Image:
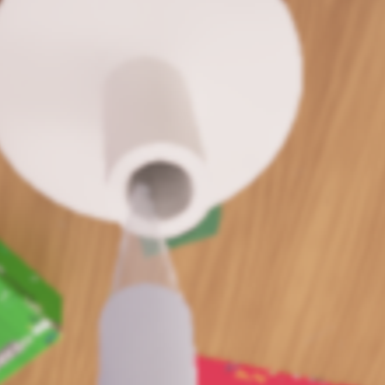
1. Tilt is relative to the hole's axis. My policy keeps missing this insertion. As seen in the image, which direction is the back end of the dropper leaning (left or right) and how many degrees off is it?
Left, 2 degrees

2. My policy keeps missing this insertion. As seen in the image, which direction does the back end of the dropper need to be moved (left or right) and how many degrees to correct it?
Right, 2 degrees

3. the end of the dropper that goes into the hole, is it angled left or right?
right

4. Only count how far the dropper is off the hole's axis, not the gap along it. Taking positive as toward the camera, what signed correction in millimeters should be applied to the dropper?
-2.3 mm

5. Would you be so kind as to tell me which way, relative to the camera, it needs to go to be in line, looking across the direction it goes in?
Away from the camera

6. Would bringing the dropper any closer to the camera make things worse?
Yes

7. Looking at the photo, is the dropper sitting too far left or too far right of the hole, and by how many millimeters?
Too far left, 3.0 mm

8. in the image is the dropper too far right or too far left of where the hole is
too far left
